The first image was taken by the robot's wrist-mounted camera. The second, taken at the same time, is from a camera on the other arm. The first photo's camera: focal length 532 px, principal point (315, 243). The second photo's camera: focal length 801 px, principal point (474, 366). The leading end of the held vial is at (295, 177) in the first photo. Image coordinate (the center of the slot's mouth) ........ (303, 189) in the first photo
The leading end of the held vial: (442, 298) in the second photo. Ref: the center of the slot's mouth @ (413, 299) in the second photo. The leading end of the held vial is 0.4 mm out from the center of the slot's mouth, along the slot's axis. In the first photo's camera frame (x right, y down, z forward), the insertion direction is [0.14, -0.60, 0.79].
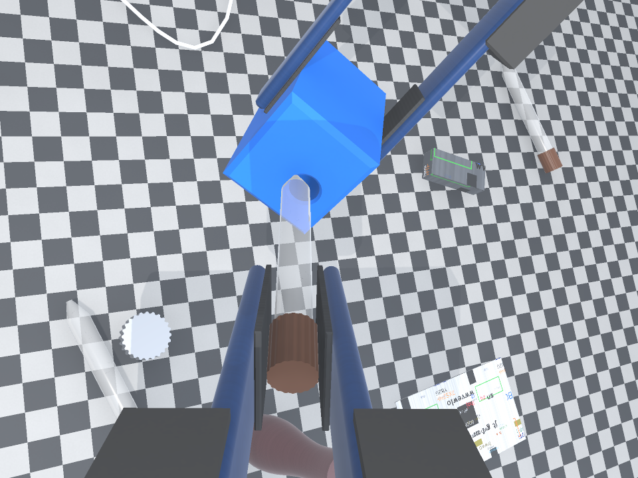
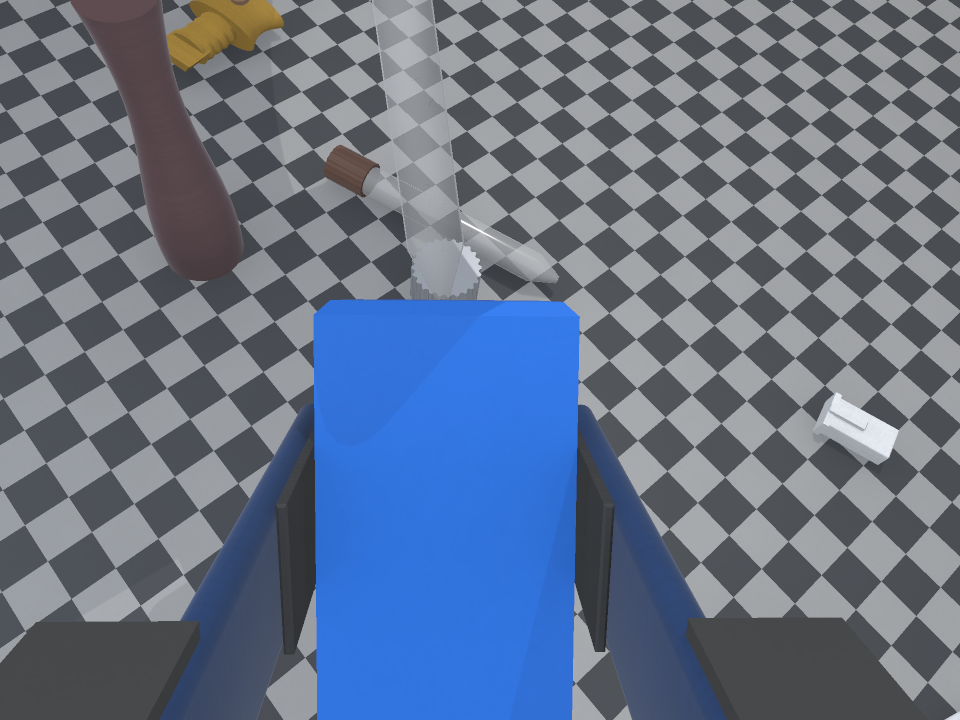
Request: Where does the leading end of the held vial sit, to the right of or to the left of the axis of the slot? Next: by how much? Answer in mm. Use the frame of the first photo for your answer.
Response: 4 mm left

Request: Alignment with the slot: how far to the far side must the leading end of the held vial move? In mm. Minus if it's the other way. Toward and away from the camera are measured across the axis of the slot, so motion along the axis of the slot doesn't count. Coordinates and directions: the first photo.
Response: 4

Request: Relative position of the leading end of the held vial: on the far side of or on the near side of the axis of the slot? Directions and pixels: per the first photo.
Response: near side

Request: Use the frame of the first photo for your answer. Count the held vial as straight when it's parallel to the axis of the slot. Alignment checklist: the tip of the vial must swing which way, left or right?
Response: right

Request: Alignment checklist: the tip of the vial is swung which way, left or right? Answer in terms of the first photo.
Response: left
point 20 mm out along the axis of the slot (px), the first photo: (294, 220)
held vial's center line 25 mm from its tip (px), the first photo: (295, 218)
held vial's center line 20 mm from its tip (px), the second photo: (427, 185)
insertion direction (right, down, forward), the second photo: [-0.01, 1.00, 0.09]
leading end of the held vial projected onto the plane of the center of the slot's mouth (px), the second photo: (442, 300)
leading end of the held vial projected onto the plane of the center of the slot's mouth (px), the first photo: (296, 177)

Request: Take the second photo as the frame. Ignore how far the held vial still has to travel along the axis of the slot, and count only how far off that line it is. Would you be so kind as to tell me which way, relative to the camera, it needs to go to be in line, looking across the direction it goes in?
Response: Away from the camera

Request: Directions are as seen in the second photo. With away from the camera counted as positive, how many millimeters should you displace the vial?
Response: 2 mm
